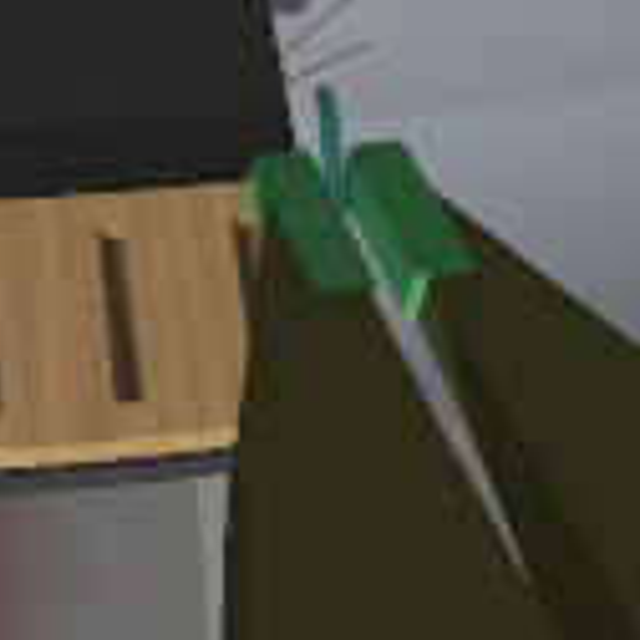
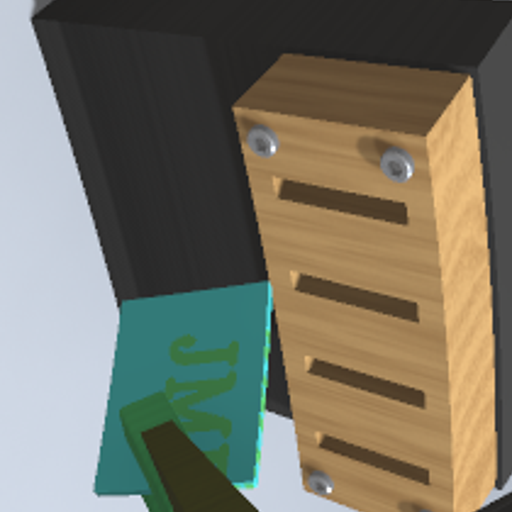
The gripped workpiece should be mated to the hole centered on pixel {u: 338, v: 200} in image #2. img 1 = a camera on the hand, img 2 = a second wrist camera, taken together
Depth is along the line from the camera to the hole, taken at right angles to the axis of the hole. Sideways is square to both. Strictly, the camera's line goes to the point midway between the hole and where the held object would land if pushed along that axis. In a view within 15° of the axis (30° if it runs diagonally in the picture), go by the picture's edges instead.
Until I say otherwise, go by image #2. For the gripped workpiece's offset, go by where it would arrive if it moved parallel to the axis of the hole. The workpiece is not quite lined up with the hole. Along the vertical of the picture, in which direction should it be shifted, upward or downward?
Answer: Downward
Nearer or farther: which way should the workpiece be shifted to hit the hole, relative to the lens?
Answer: Nearer
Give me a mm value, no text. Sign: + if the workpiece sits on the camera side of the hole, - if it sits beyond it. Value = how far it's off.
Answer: -3.2
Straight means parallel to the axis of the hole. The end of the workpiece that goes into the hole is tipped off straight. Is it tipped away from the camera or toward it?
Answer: away
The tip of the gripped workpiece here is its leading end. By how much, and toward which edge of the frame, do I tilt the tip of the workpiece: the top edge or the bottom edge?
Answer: 34° toward the bottom edge
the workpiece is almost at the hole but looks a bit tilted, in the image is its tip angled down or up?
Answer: its tip is angled up.
